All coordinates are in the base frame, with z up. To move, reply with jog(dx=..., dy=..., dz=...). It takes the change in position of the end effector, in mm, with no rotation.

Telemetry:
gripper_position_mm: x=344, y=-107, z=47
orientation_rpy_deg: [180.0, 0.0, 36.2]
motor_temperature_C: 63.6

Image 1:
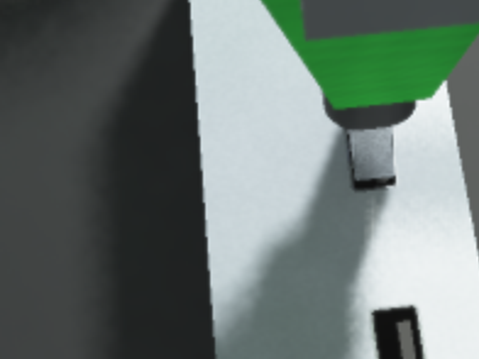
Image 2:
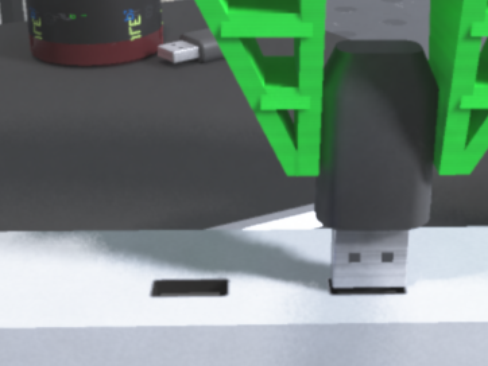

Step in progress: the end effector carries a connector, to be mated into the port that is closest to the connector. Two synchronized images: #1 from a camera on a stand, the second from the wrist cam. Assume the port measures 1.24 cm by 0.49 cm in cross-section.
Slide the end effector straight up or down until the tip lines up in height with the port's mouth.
jog(dx=0, dy=0, dz=-1)
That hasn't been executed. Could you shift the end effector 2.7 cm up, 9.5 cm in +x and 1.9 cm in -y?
jog(dx=95, dy=-19, dz=27)
